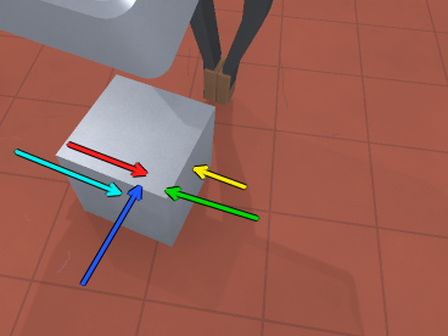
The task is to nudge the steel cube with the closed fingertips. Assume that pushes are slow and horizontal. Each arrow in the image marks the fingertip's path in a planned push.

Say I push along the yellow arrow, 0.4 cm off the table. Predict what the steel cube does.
It slides, and turns counterclockwise by about 20° (seen from above).
